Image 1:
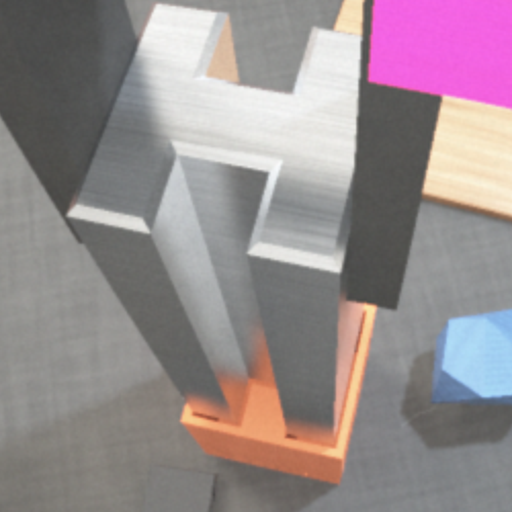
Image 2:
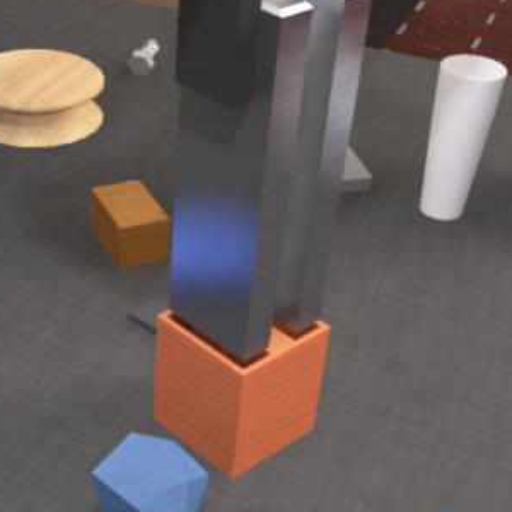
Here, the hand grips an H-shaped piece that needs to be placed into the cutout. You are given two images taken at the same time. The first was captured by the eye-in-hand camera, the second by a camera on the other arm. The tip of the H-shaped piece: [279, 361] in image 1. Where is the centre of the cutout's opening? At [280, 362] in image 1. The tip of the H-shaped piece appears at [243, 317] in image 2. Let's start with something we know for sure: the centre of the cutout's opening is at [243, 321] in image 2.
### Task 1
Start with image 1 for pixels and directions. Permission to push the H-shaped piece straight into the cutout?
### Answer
Yes. It's lined up and straight, so push it straight in.
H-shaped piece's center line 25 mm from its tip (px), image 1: [273, 328]
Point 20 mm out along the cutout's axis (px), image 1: [275, 337]
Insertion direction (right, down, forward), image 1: [0.00, 0.41, 0.91]
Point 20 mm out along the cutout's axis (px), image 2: [249, 269]
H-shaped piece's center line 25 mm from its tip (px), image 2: [250, 251]
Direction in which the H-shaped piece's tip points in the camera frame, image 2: [-0.03, 0.77, 0.63]
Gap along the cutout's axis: 0.0015 m
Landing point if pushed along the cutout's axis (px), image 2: [243, 321]
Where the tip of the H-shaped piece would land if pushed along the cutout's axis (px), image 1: [279, 363]
